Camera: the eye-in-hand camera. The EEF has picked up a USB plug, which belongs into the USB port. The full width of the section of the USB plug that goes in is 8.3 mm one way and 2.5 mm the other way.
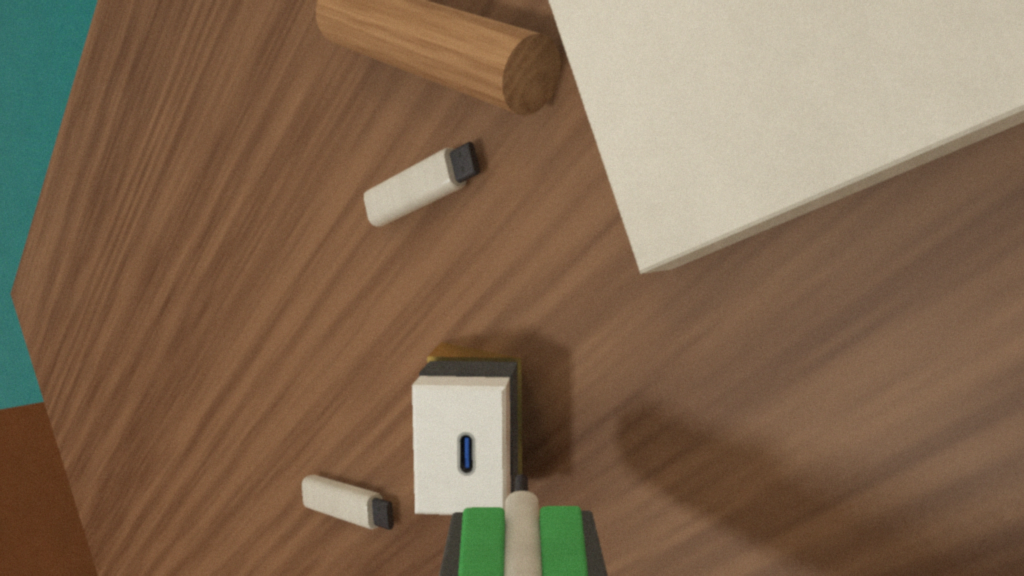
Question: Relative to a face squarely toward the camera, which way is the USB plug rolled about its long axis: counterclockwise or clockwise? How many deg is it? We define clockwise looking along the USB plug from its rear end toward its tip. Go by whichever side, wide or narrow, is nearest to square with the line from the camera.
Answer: 0°
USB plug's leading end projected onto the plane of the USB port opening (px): (526,469)
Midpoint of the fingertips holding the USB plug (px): (522,538)
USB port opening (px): (466,453)
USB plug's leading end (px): (521,491)

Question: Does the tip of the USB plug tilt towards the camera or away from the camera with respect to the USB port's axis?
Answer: Towards
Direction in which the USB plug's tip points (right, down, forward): [0.00, -0.34, 0.94]
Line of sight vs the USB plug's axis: 34°

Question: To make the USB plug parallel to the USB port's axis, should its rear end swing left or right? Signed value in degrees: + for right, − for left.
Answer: -9
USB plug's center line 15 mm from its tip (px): (522,539)
